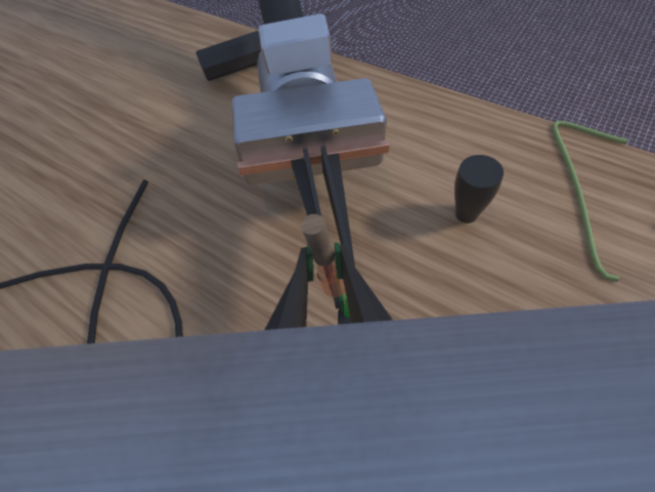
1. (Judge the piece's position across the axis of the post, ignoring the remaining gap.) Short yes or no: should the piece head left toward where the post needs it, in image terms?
No

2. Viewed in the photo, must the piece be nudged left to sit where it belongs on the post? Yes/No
No

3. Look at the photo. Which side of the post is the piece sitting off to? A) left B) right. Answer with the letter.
A

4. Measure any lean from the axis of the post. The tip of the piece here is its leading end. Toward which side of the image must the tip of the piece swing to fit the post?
Left

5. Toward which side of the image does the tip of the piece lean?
Right

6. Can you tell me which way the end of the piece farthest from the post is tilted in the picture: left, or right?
Left
